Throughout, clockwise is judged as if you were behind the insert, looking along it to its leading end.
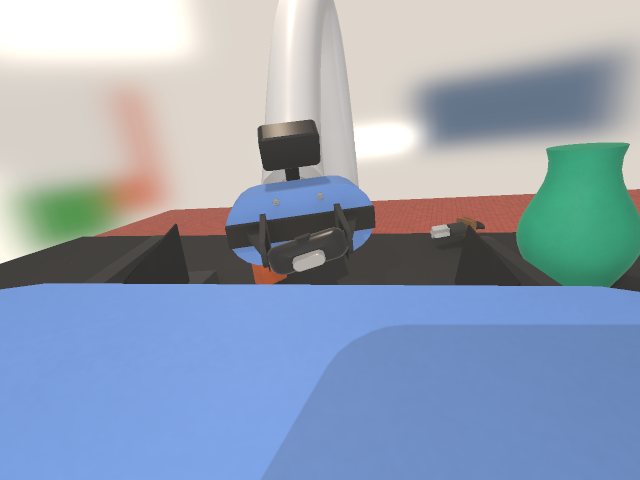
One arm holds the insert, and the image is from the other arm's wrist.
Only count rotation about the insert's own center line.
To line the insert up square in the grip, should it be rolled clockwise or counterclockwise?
counterclockwise
